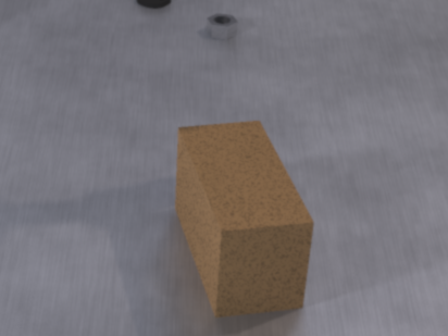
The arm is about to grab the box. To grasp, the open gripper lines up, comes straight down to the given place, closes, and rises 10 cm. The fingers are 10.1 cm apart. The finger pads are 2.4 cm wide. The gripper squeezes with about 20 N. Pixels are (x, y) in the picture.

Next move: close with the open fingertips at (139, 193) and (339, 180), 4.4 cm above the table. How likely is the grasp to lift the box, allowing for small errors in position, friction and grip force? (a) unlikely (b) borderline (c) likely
c
